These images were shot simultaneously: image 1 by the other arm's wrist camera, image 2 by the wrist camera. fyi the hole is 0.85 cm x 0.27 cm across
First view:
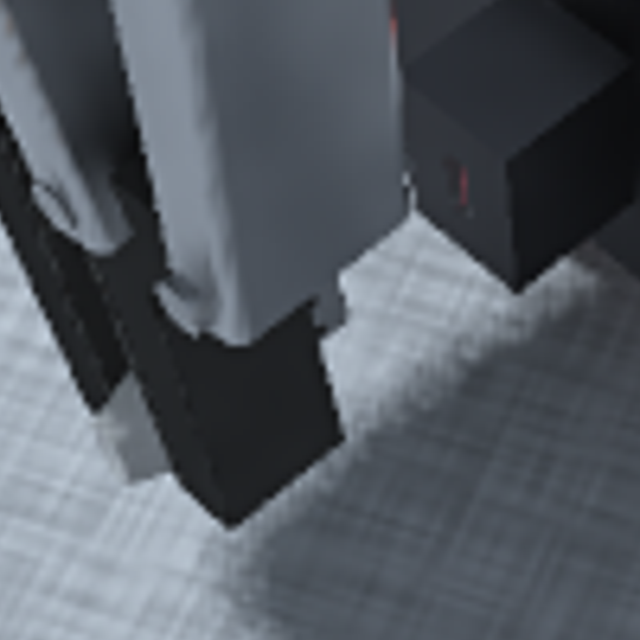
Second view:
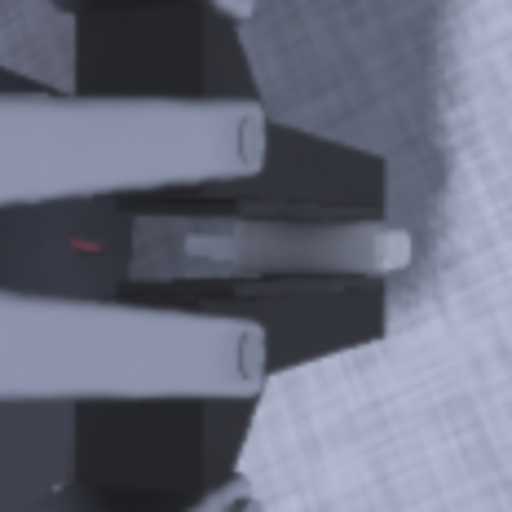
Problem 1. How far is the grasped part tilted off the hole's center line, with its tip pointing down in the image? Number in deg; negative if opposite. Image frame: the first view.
+1

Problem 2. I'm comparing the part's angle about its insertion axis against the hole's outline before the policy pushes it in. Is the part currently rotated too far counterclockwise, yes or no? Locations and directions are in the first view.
Yes.

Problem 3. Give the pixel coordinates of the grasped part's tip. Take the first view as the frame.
[336, 287]

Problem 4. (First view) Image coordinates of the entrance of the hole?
[457, 187]

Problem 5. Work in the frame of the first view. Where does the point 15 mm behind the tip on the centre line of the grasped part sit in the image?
[204, 385]

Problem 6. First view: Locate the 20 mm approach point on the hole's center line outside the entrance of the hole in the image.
[290, 315]

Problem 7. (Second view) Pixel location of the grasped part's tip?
[200, 246]

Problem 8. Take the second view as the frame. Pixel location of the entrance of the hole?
[90, 245]

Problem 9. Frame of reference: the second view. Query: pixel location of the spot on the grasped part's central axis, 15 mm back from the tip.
[315, 248]

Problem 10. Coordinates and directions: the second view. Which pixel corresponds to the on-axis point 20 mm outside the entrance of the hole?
[235, 244]

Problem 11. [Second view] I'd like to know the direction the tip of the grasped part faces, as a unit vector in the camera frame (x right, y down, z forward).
[-0.91, -0.02, 0.41]

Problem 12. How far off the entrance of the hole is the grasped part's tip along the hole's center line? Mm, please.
15 mm

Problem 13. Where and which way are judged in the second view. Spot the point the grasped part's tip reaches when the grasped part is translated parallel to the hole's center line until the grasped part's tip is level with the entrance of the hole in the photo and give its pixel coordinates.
[94, 246]

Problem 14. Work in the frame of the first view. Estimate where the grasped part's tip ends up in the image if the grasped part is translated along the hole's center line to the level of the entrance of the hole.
[458, 193]
